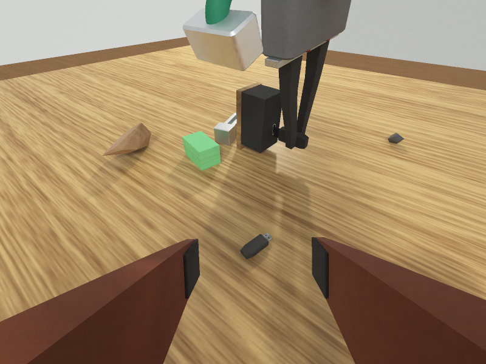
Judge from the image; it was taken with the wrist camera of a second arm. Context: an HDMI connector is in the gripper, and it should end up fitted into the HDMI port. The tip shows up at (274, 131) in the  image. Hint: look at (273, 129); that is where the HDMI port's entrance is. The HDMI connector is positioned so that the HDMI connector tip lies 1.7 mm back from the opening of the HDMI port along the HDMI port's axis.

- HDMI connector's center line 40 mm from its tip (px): (300, 141)
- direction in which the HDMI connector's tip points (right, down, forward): [-0.77, -0.43, 0.47]
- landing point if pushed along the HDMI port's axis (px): (273, 130)
